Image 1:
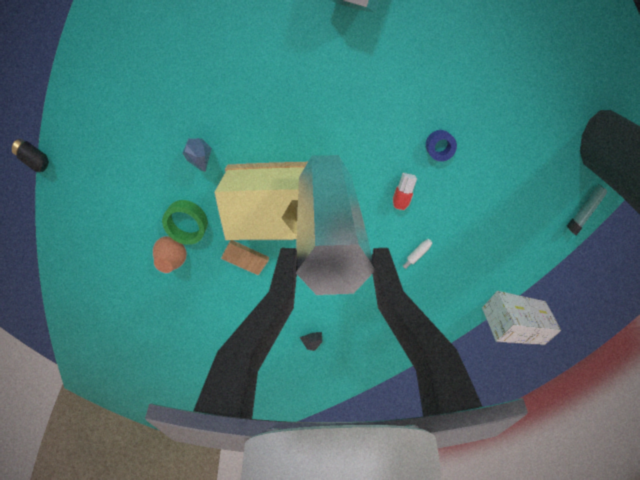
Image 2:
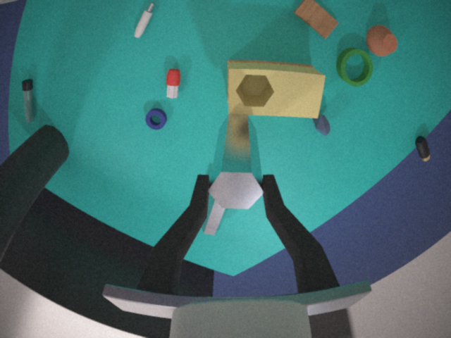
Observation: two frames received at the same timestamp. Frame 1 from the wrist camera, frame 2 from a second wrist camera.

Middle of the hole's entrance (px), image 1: x=304, y=217
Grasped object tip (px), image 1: x=325, y=176
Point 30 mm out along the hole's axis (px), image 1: x=303, y=242
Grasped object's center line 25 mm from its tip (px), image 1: x=327, y=194
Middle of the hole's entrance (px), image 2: x=255, y=91
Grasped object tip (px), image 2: x=237, y=128
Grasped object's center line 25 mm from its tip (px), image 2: x=237, y=140
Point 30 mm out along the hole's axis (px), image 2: x=258, y=101
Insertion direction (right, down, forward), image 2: [0.03, -0.61, 0.79]
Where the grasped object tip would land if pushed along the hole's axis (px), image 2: x=237, y=126
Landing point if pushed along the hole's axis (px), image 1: x=325, y=173

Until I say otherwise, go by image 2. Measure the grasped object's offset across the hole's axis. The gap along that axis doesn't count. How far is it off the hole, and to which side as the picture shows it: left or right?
22.1 mm to the left

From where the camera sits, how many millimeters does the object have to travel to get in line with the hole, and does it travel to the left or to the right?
22.1 mm, to the right

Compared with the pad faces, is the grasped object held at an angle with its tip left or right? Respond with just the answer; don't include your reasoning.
Right

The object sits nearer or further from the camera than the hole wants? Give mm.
Further, 34.3 mm.
